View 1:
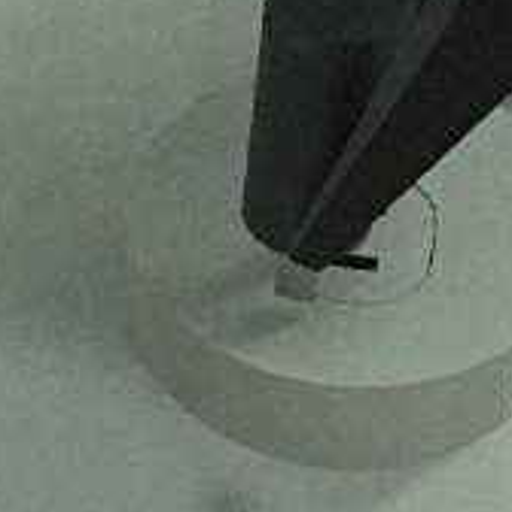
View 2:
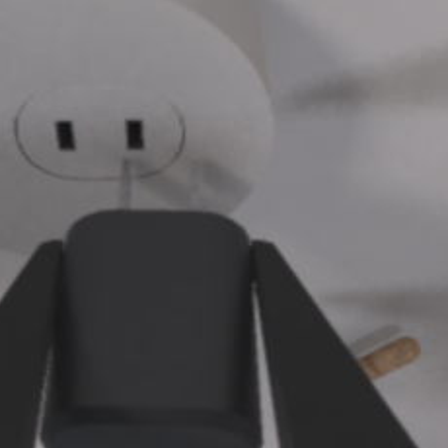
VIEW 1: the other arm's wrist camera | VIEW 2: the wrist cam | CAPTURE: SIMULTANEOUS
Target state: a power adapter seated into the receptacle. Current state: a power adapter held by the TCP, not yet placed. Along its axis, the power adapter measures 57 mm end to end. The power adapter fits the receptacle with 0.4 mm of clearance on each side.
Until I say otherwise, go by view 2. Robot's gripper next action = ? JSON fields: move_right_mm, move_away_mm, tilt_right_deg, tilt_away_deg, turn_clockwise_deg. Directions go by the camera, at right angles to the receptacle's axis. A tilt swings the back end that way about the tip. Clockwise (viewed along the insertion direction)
{"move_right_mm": -11.4, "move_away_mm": -7.1, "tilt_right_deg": 2, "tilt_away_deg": 4, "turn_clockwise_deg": -1}
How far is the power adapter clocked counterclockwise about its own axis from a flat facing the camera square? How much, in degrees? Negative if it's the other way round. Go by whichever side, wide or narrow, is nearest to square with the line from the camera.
1
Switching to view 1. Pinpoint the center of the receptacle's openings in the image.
[358, 233]
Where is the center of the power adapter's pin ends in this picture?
[301, 268]
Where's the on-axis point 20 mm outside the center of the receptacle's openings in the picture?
[366, 145]
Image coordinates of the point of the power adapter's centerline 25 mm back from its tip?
[319, 154]
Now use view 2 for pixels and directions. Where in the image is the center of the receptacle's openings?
[100, 135]
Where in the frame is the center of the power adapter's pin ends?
[160, 169]
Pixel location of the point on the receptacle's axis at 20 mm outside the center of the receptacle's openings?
[95, 222]
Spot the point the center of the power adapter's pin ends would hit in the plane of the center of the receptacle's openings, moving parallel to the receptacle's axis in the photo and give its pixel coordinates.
[160, 162]
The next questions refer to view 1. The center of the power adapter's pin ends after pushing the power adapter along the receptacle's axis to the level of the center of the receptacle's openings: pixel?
[300, 275]
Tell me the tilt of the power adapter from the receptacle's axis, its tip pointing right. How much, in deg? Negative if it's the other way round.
-4
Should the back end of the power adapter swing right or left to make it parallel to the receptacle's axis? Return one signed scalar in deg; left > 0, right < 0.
4
